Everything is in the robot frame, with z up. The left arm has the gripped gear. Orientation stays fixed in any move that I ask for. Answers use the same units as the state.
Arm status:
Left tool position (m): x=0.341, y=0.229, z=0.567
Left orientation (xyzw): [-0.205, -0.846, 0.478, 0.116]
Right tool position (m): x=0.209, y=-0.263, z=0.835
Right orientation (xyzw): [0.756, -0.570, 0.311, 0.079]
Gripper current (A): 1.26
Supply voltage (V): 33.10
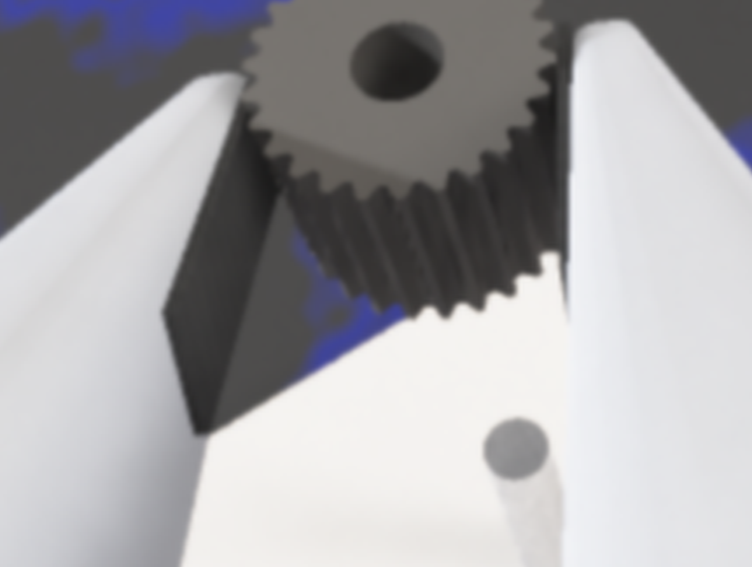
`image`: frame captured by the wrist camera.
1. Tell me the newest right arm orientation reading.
[0.756, -0.570, 0.311, 0.079]
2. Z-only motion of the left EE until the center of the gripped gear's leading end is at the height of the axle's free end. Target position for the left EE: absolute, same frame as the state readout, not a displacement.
x=0.341, y=0.229, z=0.544
